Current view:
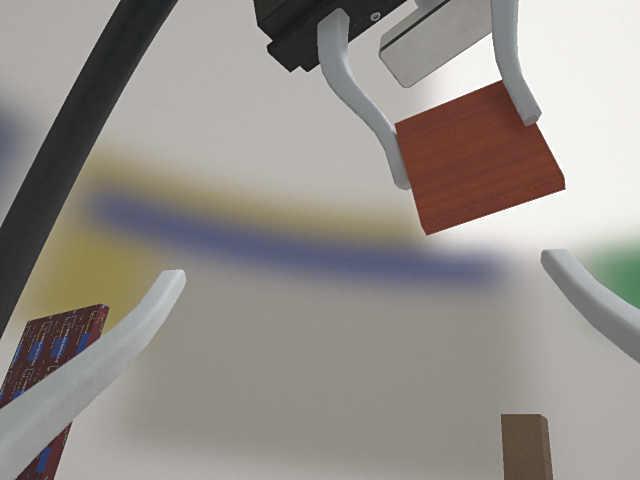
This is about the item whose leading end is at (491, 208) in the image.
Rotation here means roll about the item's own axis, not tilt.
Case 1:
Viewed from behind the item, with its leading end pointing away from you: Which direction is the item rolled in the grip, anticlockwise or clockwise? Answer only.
anticlockwise
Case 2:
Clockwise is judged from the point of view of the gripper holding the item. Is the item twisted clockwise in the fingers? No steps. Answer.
no
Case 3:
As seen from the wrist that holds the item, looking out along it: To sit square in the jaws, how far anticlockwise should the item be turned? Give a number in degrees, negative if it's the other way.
-12
